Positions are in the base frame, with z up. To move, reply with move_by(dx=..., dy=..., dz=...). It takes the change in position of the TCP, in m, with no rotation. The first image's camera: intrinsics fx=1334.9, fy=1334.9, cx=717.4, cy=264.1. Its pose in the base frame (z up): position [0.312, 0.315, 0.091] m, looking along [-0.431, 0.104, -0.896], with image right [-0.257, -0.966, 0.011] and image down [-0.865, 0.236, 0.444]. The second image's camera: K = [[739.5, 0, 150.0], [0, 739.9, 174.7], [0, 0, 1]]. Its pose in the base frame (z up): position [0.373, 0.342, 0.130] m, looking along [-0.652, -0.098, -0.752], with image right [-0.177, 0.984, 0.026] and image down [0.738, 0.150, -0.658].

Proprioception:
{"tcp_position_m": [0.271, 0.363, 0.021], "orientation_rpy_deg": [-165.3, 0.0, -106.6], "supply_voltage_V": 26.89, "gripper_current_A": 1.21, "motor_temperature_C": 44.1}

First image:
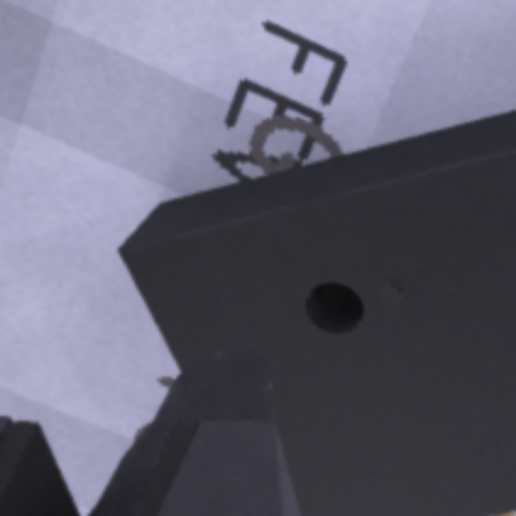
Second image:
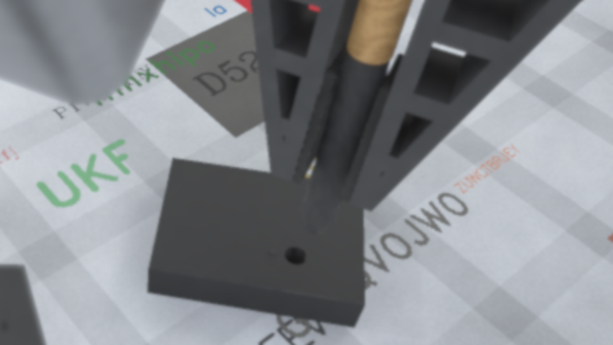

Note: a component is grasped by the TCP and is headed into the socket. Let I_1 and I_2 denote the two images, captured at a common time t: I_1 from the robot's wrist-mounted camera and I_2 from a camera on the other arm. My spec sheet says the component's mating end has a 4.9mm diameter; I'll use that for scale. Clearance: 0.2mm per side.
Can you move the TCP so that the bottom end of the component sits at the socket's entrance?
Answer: move_by(dx=-0.004, dy=-0.001, dz=-0.018)
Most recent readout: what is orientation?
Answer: [-165.3, 0.0, -106.6]
